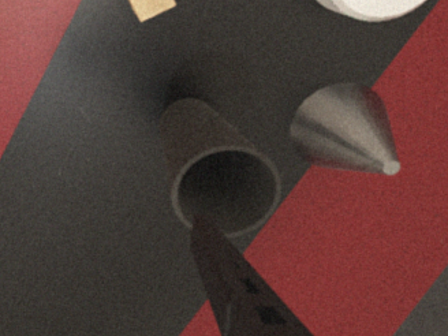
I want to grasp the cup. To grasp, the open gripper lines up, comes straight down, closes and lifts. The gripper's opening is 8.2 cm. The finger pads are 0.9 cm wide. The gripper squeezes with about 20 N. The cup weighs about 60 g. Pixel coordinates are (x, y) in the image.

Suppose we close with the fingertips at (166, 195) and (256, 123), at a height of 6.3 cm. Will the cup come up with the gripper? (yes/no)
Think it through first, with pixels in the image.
Way in: clear.
The fingers overlap it by 3.3 cm from their tips.
Width at the pads: 6.7 cm
Once gripped, the pads press on it head-on.
Weight: about 60 g
Center of mass: (203, 152), 0.3 cm horizontally from the middle of where it's gripped
The pads can hold that.
Answer: yes
